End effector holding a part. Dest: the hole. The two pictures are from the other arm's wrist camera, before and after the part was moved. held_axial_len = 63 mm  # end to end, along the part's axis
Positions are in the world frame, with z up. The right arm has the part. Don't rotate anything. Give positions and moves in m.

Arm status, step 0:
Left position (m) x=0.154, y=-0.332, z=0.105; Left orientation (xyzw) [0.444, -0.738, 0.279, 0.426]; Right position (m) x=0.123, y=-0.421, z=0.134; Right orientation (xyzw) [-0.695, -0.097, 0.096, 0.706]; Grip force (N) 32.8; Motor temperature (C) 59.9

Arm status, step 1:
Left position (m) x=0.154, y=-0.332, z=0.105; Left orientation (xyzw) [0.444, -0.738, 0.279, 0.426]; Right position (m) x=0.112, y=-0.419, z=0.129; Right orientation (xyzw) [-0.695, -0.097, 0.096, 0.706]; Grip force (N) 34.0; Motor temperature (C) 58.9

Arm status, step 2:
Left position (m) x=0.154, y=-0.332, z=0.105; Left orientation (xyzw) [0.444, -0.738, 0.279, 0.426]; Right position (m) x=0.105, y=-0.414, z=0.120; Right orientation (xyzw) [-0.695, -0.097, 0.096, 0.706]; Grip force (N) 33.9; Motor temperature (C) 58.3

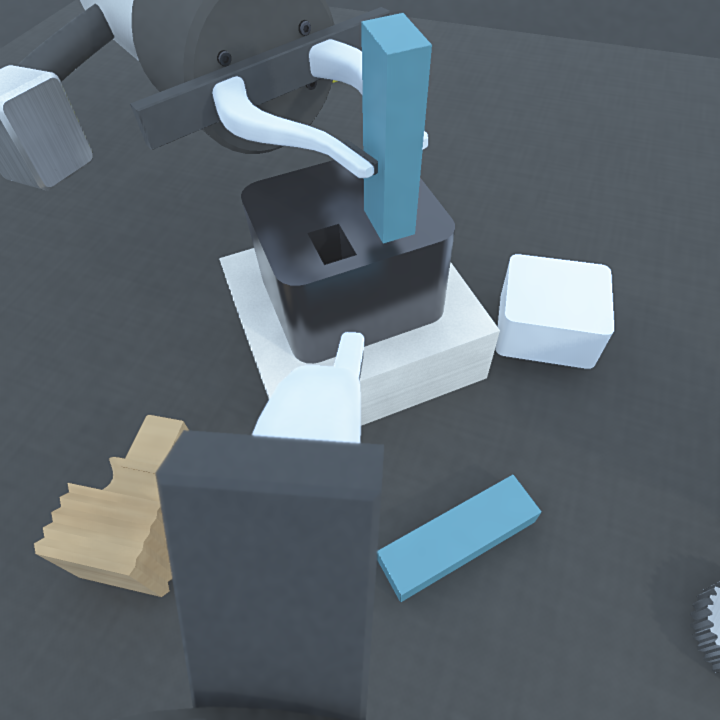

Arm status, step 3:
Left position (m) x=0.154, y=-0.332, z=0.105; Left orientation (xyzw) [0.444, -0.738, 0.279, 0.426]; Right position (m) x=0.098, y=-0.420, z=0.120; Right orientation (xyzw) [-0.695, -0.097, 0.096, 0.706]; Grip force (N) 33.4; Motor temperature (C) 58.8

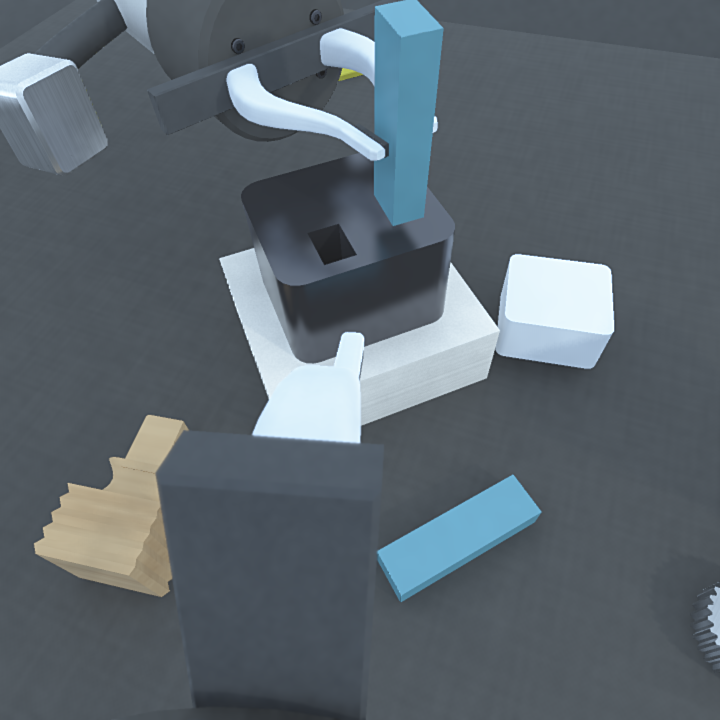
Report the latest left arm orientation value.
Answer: [0.444, -0.738, 0.279, 0.426]
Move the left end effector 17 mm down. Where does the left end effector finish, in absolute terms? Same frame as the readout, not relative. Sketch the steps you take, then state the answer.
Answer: Now at x=0.154, y=-0.332, z=0.105
Move by x=0.000, y=0.000, z=-0.017
x: 0.154 + 0.000 = 0.154
y: -0.332 + 0.000 = -0.332
z: 0.105 - 0.017 = 0.088
So: x=0.154, y=-0.332, z=0.088
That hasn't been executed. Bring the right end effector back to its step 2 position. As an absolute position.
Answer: x=0.105, y=-0.414, z=0.120
